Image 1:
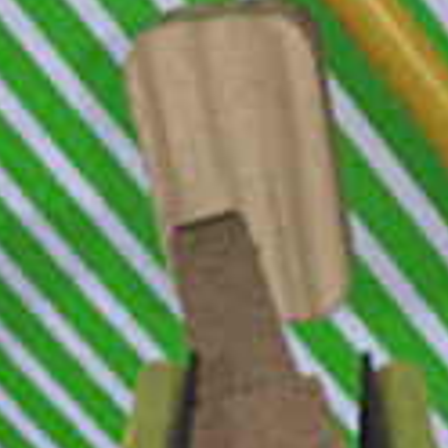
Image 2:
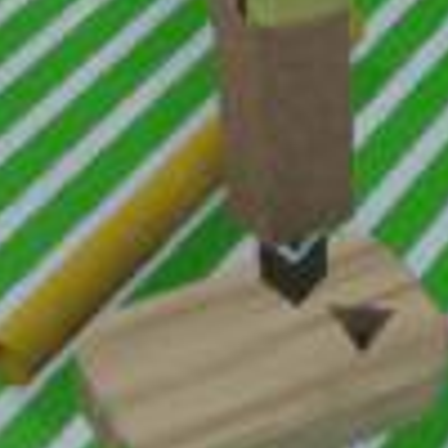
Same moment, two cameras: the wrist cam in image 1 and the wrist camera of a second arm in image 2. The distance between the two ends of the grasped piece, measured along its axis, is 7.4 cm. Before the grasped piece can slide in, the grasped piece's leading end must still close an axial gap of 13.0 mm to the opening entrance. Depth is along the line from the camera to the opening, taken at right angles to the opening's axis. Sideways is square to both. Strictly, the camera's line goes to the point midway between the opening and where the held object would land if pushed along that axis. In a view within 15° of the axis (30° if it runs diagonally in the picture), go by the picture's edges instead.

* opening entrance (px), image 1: [234, 264]
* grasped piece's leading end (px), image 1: [208, 232]
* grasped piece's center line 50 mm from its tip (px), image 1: [259, 417]
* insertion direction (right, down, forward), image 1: [0.15, -0.40, 0.90]
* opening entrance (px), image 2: [361, 321]
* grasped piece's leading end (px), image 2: [295, 288]
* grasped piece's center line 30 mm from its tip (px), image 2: [284, 100]
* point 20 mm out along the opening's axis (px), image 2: [378, 232]
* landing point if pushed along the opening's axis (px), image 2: [287, 344]
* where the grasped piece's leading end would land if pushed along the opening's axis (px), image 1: [224, 197]

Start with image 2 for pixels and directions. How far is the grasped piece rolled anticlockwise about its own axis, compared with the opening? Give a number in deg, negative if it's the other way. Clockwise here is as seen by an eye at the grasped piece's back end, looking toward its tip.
4

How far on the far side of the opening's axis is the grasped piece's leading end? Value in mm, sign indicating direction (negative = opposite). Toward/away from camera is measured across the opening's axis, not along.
-7

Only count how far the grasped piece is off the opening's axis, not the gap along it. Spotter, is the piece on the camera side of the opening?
Yes

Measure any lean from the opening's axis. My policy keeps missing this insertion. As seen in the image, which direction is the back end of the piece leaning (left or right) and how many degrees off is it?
Left, 10 degrees

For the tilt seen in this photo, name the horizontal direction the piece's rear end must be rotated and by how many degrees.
Right, 10°

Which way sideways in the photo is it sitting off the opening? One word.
left

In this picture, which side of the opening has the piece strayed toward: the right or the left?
It has strayed toward the left.

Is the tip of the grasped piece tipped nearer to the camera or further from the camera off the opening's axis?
nearer

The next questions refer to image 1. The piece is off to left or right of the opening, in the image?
Left
